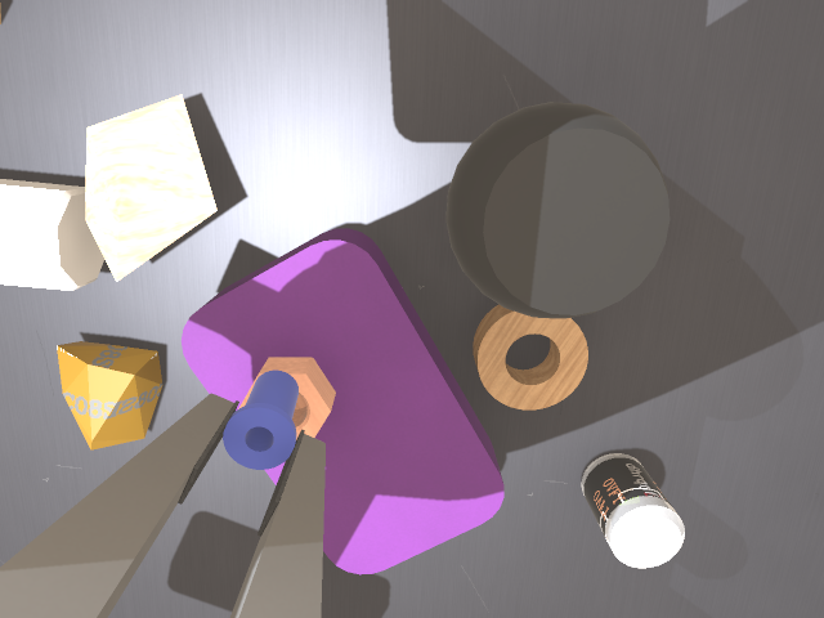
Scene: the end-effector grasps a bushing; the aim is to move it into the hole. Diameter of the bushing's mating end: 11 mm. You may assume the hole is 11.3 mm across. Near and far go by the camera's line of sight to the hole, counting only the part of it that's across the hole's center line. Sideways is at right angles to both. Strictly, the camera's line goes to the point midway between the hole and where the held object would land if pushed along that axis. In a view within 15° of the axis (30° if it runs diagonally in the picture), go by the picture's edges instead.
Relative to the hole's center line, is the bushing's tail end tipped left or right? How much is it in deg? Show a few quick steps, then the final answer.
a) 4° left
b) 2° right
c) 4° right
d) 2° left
Leading end at (276, 390)
20 mm back along its center line: (261, 432)
If it were straight, that would be at (255, 430)
The difference has a component of 6.3 px right
At about 4.77 px/mm, that's 6.3 / 4.77 = 1.3 mm
Its tail end leans asin(1.3 / 20) = 4° that way, so its leading end points left
Answer: c

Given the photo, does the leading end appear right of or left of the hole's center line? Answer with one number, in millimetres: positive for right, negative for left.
-4.0

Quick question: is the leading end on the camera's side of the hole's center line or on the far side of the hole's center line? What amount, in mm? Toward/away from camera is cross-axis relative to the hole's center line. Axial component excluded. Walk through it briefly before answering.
Leading end at (276, 390), hole at (284, 410)
Gap along the axis ≈ 1.9 mm
Pushed straight in, it lands at (278, 387)
Its miss has a component of 19.1 px towards the camera
Scale that way ≈ 3.61 px/mm
Offset = 19.1 / 3.61 = 5.3 mm
Answer: Camera's side, 5.3 mm
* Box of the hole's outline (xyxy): [261, 390, 306, 430]
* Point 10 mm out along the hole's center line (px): (275, 430)
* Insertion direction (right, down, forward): [-0.02, -0.29, 0.96]
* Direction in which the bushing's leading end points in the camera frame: [-0.08, -0.31, 0.95]
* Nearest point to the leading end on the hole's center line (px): (282, 414)
